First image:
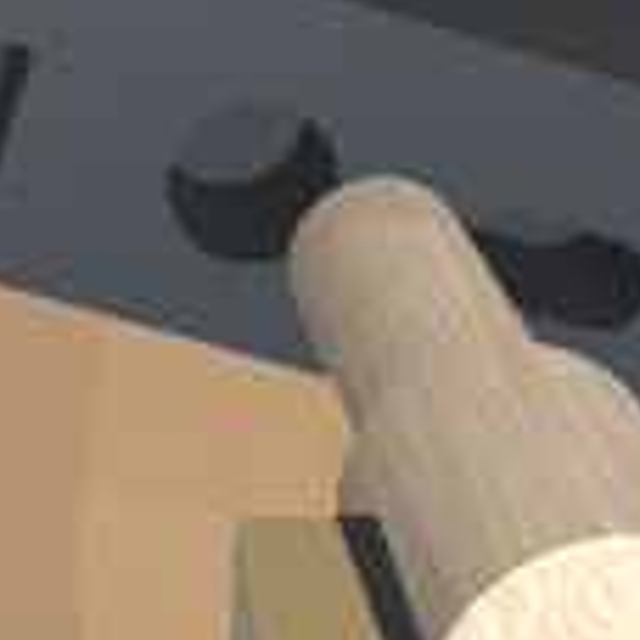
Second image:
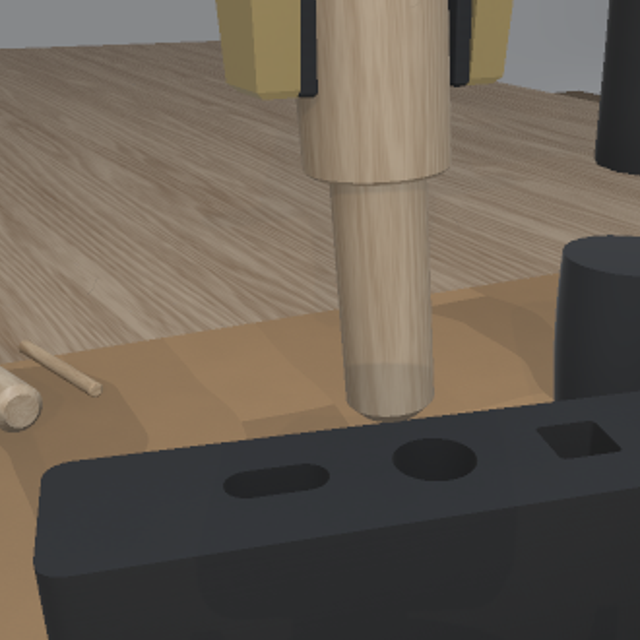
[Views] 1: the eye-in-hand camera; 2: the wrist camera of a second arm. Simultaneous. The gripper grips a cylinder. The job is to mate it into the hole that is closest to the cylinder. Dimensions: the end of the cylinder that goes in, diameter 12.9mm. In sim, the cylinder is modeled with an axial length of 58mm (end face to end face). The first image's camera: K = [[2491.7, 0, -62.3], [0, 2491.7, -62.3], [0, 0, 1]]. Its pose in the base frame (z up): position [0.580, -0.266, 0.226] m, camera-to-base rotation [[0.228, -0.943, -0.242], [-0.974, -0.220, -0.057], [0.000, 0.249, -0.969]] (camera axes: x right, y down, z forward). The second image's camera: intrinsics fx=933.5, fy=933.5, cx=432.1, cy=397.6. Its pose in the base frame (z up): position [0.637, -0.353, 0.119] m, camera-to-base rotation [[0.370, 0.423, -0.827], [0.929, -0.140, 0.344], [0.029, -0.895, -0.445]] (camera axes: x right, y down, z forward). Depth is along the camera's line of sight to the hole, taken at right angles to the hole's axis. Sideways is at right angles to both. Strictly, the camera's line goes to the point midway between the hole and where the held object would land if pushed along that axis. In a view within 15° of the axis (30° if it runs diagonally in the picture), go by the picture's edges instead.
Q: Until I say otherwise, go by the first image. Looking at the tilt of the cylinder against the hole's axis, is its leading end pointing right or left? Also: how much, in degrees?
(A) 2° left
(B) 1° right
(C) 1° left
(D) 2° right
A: A

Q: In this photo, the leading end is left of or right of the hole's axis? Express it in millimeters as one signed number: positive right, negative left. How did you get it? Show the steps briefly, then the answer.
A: Leading end at (370, 249), hole at (253, 183)
Gap along the axis ≈ 10.1 mm
Pushed straight in, it lands at (348, 200)
Its miss has a component of 81.8 px right
Scale that way ≈ 13.14 px/mm
Offset = 81.8 / 13.14 = 6.2 mm
=> 6.2

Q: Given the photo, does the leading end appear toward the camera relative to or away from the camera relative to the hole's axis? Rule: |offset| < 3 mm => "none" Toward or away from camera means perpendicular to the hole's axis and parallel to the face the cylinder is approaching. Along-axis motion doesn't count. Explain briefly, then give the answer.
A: The first image: leading end at (370, 249), hole at (253, 183)
The second image: leading end at (391, 408), hole at (434, 458)
Let g be the gap along the axis, d the offset away from the first image's camera, and s the offset to the right in the first image
s ≈ 6.2 mm
In the first image it looks 7.2 mm out along the axis: 0.36 g + 0.93 d - 0.04 s = 7.2
In the second image it looks 7.2 mm out along the axis: 0.86 g + 0.26 d - 0.43 s = 7.2
Solving: g = 10.3 mm, d = 4.0 mm
=> Away

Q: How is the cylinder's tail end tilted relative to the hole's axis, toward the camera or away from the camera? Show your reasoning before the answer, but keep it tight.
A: If it were straight, the cylinder would be seen about 24° from end-on
It's seen about 27° from end-on
Its tail end leans 27 - 24 = 3° away from the camera, so its leading end points toward the camera
=> Away
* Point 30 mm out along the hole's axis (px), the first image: (309, 343)
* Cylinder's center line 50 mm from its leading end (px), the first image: (571, 626)
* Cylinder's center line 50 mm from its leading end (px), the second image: (370, 47)
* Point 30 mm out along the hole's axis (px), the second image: (441, 274)
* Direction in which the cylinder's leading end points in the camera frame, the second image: [0.03, 0.90, 0.44]
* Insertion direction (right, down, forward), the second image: [-0.03, 0.90, 0.44]
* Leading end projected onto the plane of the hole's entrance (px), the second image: (390, 467)

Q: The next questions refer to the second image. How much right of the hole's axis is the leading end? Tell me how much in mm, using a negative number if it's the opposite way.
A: -6.8

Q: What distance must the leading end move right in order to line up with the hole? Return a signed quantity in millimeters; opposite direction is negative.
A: 6.8
